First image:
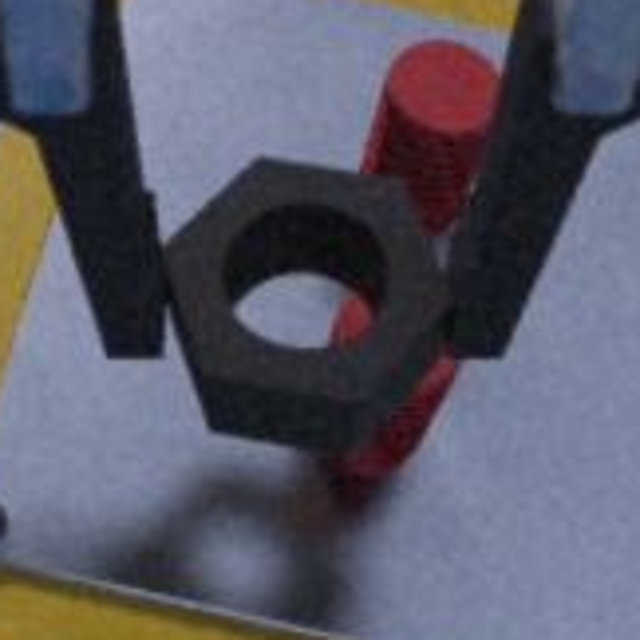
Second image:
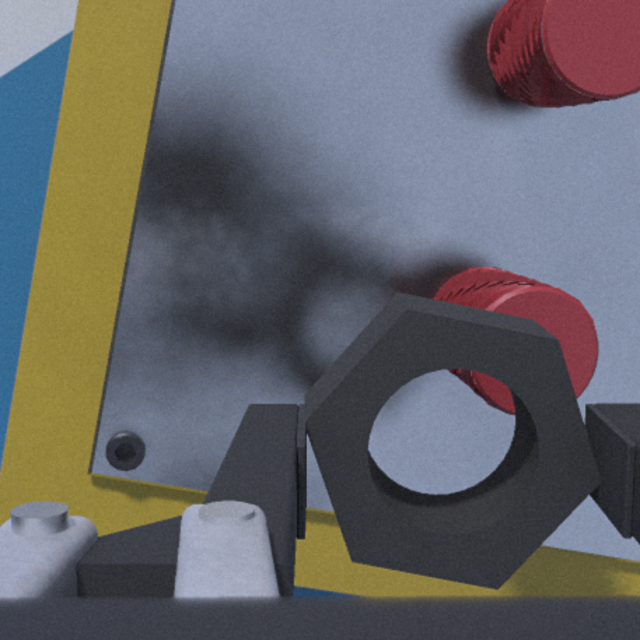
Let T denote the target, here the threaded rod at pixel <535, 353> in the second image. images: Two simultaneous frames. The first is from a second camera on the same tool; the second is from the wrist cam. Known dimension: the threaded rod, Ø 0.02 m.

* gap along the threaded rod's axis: 9 mm
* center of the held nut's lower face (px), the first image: (302, 340)
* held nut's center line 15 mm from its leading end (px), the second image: (451, 448)
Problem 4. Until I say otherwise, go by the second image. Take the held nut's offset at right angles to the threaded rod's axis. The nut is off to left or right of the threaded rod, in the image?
Left
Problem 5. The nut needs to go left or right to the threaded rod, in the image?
Right
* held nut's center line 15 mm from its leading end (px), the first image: (305, 281)
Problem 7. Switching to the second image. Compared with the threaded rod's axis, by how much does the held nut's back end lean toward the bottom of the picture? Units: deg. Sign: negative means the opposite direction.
0
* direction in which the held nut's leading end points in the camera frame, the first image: [0.00, 0.39, 0.92]
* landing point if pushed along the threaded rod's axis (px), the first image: (293, 371)
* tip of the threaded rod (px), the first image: (402, 332)
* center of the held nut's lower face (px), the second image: (439, 420)
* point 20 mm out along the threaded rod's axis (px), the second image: (581, 379)
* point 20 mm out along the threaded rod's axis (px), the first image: (433, 256)
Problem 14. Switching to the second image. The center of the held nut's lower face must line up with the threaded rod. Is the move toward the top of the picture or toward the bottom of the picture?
up
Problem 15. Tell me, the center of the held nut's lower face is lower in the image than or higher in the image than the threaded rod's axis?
lower
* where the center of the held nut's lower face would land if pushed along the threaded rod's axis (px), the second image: (425, 406)
